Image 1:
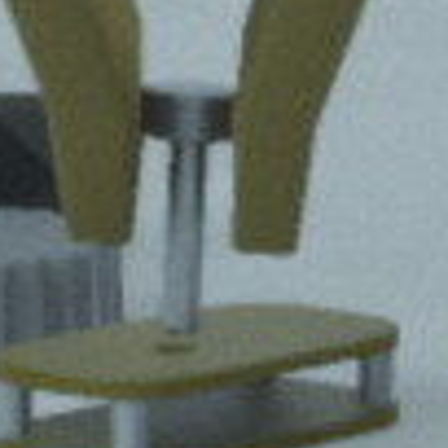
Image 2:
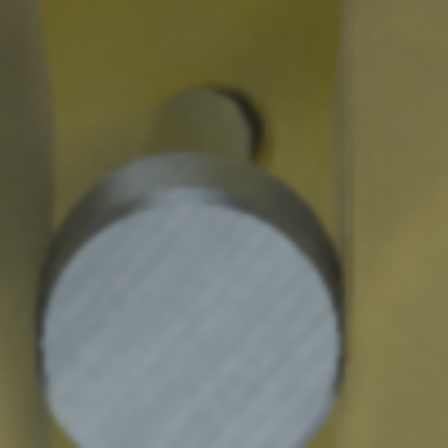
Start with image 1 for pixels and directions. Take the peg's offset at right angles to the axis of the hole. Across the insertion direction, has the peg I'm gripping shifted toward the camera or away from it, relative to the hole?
It has shifted toward the camera.
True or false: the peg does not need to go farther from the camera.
False
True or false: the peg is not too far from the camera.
True
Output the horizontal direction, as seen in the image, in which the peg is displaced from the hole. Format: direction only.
right
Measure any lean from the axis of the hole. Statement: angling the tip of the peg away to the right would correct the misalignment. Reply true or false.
true
